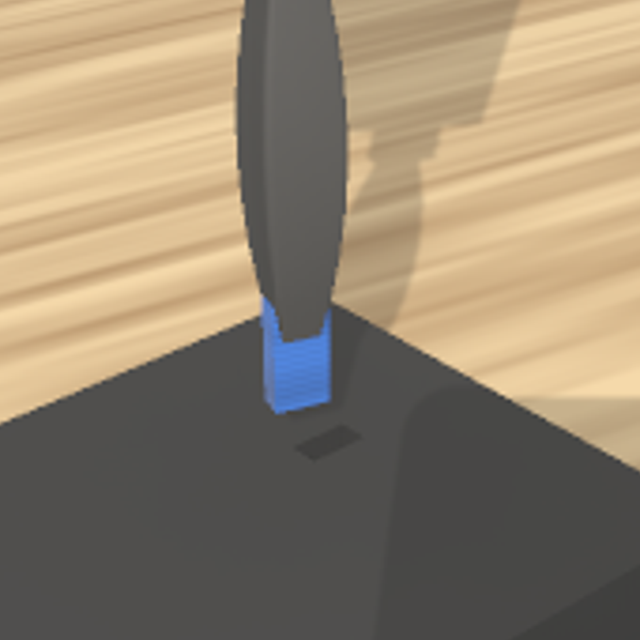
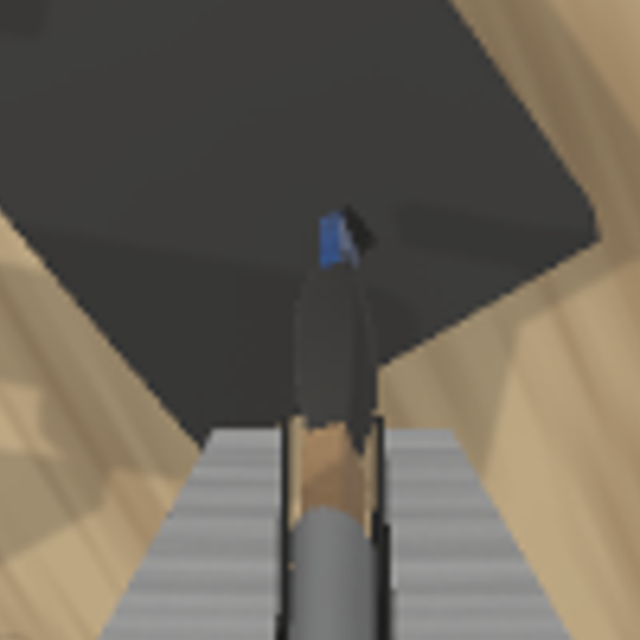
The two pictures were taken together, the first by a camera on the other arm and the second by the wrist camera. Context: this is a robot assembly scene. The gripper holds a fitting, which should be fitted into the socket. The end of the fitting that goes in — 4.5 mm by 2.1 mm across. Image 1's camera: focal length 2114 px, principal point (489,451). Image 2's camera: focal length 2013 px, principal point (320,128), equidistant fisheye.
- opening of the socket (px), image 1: (328,442)
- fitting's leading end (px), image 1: (297,401)
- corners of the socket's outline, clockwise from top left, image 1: (292,447), (342,423), (364,437), (314,461)
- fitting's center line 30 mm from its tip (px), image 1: (289,29)
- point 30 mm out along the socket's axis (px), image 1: (310,84)
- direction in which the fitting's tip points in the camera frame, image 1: [-0.03, 0.84, 0.55]
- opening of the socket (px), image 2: (353,231)
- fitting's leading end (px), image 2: (337,234)
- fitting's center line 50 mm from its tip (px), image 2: (333,561)
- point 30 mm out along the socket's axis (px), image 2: (358,394)
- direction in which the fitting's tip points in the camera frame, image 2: [0.01, -0.45, 0.89]
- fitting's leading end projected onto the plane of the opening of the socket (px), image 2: (337,210)
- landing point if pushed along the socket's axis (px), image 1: (300,455)

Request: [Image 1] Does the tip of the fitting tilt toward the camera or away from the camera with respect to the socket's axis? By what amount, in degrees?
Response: away, 1 degree

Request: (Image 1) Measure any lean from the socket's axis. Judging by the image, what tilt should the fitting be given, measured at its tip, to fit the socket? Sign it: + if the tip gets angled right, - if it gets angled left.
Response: 2°

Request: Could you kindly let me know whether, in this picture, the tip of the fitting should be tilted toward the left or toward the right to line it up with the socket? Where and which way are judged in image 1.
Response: The tip should be tilted toward the right.

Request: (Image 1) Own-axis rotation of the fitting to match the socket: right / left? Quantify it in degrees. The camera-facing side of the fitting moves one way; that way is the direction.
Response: Hard to tell from this view: somewhere between 10 degrees right and 39 degrees right. I'd look again from closer, or from another side.

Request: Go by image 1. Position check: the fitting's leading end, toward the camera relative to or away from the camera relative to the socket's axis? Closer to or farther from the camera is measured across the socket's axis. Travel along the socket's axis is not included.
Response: toward

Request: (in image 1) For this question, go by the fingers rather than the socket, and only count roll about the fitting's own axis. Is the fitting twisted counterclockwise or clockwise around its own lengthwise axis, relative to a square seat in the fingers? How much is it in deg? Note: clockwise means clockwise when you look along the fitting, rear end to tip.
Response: Unclear from this view: somewhere between 14 degrees counterclockwise and 43 degrees counterclockwise. I'd look again from closer, or from another side.
